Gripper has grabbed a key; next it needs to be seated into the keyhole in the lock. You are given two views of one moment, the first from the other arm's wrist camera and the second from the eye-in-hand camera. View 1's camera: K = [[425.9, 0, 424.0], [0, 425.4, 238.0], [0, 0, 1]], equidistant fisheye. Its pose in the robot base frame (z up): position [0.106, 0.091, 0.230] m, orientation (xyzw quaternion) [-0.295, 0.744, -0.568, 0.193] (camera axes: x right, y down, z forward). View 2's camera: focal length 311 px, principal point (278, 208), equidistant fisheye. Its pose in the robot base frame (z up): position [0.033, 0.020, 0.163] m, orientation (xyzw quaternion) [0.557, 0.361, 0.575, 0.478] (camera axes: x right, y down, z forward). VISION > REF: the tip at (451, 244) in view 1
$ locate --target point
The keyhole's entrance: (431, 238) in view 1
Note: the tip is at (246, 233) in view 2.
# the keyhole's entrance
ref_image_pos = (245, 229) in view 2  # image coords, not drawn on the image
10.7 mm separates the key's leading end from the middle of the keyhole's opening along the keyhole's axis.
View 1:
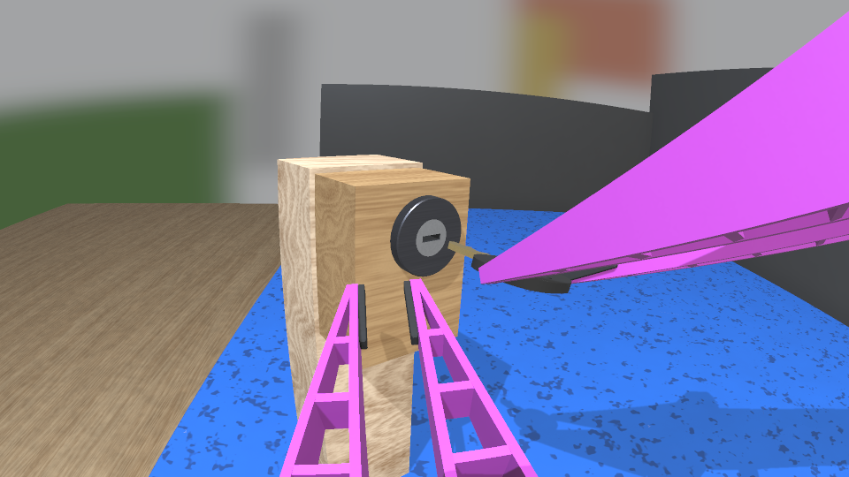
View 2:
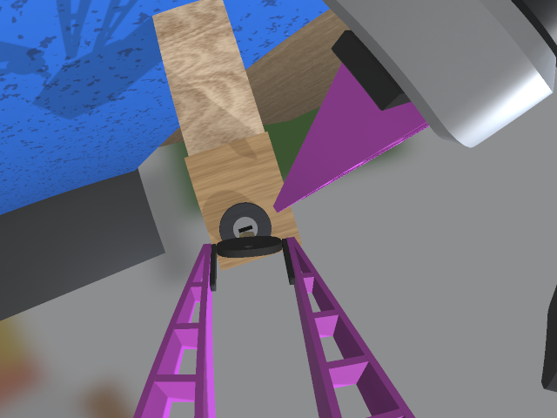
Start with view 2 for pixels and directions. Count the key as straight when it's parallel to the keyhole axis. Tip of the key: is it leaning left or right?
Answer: Left.

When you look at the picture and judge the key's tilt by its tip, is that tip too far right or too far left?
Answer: The tip is too far left.

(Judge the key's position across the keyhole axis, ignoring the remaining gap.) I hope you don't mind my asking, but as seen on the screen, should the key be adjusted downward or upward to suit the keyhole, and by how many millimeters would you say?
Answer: Upward, 1 mm

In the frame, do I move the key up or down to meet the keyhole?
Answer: up

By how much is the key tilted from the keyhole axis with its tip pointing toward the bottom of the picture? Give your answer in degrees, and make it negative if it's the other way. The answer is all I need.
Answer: 0

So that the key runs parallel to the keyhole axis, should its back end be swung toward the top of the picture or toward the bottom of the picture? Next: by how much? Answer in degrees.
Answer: 0°

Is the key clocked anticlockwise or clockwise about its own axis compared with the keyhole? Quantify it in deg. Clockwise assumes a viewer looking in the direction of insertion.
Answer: 14° clockwise

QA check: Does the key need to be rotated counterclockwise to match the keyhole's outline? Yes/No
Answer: Yes
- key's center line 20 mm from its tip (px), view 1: (492, 261)
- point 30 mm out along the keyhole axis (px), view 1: (492, 262)
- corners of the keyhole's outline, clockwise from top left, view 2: (238, 229), (251, 224), (252, 228), (239, 233)
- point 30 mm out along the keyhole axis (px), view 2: (245, 239)
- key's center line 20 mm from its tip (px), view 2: (247, 240)
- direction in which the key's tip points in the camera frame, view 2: [-0.14, -0.09, 0.99]
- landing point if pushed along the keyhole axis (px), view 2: (245, 230)
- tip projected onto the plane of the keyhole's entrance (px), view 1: (431, 236)
